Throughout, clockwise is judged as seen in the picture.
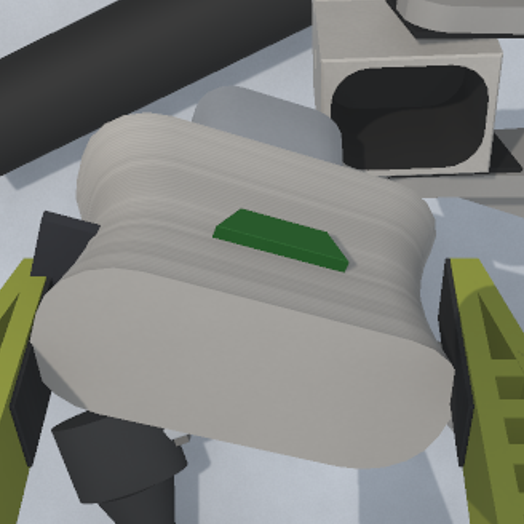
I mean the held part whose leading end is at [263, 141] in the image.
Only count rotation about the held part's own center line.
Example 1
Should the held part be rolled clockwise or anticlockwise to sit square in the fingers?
Anticlockwise
